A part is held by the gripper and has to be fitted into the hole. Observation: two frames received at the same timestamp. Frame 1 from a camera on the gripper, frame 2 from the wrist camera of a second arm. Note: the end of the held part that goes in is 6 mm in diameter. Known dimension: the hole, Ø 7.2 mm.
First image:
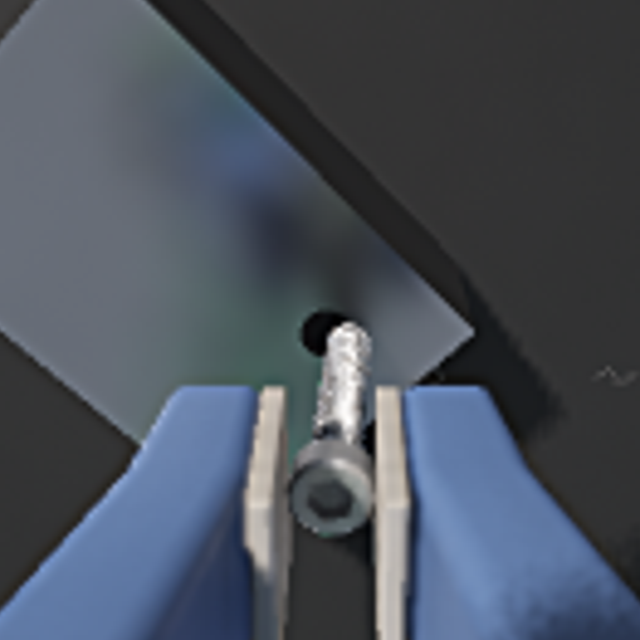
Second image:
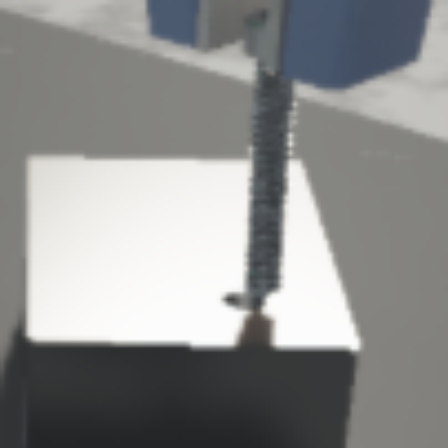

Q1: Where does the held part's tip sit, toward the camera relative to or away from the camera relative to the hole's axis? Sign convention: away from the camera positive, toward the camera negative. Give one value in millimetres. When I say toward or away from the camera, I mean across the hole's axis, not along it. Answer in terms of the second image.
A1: -2.0
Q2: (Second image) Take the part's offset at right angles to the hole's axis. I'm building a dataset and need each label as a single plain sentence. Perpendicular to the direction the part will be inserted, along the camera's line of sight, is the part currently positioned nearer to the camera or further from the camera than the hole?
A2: It is positioned nearer to the camera.
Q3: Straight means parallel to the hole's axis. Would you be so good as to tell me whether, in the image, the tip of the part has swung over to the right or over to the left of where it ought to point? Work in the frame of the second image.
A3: It has swung 2° over to the right.
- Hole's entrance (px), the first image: (326, 334)
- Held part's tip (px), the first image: (349, 344)
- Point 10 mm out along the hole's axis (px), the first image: (325, 364)
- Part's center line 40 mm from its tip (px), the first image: (330, 495)
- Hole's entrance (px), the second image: (243, 300)
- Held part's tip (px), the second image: (262, 289)
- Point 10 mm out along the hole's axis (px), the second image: (249, 239)
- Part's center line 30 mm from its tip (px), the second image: (273, 93)
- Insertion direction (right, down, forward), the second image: [0.02, 0.87, 0.49]
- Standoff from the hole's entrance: 3.1 mm
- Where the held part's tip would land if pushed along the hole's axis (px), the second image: (260, 308)
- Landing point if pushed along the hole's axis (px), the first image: (349, 335)
